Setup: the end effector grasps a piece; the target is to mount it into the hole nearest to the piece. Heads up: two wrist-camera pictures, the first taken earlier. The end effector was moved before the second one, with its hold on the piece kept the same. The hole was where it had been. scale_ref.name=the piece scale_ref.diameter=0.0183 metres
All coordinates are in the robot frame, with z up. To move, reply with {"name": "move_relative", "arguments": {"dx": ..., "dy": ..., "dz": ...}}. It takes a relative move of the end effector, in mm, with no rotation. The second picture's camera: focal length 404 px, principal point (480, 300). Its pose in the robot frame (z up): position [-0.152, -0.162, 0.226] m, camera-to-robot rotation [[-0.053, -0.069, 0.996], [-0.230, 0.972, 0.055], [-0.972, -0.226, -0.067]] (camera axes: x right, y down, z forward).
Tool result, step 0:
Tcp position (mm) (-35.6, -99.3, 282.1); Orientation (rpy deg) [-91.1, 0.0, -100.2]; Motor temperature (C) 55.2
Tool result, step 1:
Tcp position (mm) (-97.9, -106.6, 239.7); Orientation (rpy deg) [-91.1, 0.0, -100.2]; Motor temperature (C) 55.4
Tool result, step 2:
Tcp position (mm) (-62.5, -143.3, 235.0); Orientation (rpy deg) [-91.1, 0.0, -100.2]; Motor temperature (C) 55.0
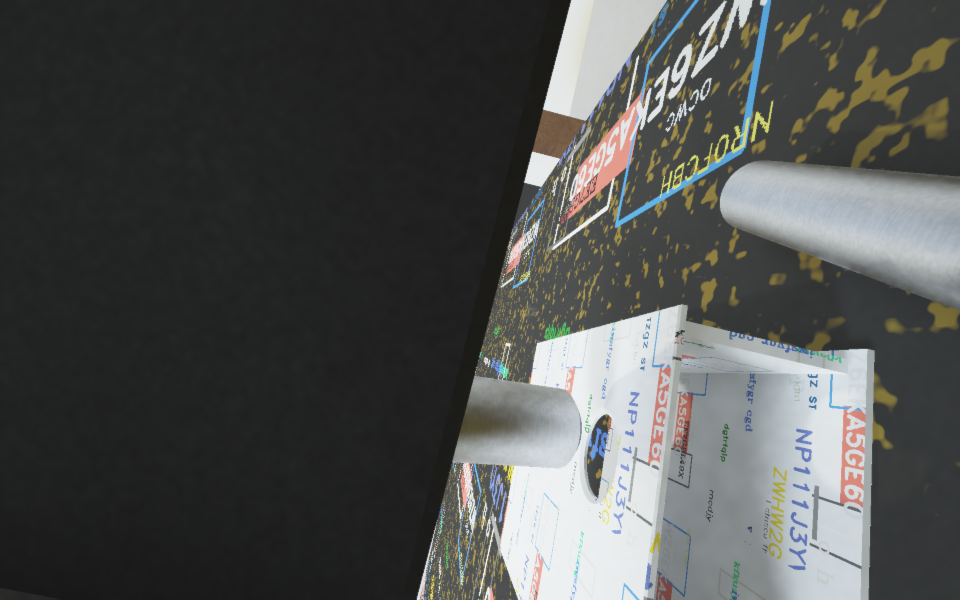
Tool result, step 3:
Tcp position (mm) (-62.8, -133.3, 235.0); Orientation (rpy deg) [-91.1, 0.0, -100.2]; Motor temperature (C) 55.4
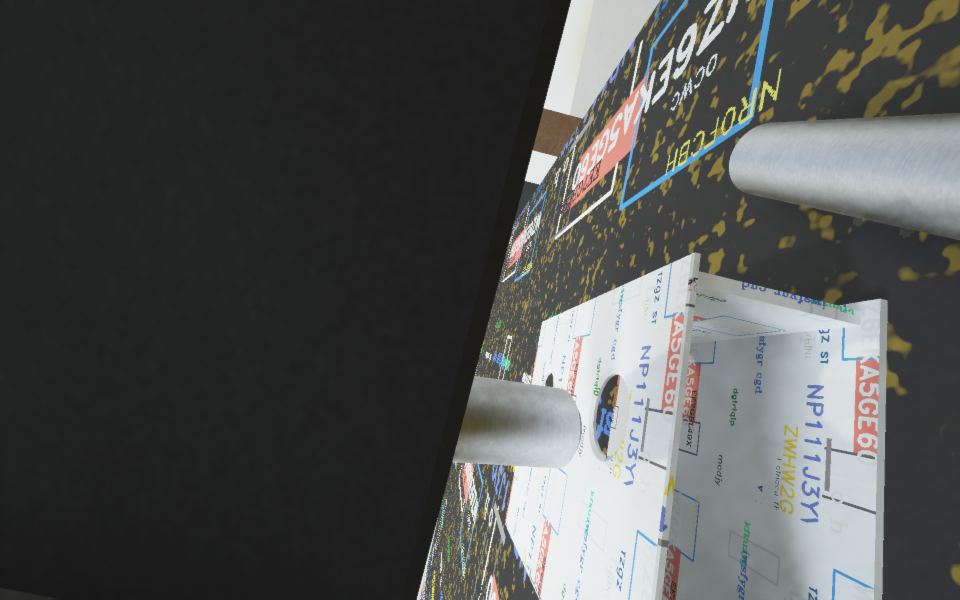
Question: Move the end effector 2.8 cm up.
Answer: {"name": "move_relative", "arguments": {"dx": 0.0, "dy": 0.0, "dz": 28.0}}
